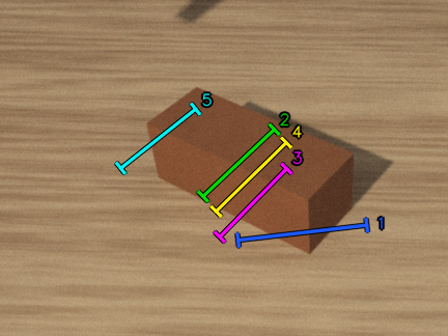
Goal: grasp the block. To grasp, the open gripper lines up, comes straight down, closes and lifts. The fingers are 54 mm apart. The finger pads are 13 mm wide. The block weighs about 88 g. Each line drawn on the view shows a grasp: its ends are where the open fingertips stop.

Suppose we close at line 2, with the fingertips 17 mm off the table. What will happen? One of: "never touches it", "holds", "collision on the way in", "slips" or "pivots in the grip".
holds
